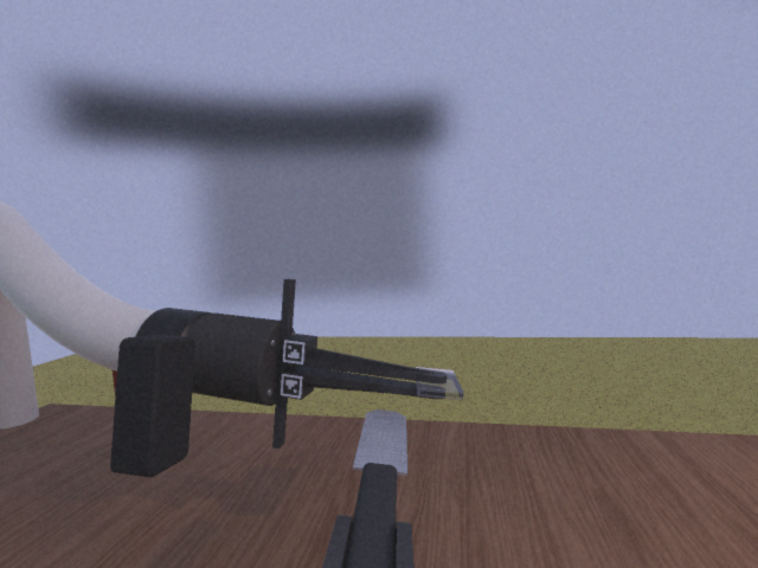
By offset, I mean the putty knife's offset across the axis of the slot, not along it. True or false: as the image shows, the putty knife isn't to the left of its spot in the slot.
False
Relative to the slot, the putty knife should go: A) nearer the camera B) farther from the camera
A
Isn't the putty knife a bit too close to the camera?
No
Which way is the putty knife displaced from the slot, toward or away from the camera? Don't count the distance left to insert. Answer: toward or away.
away
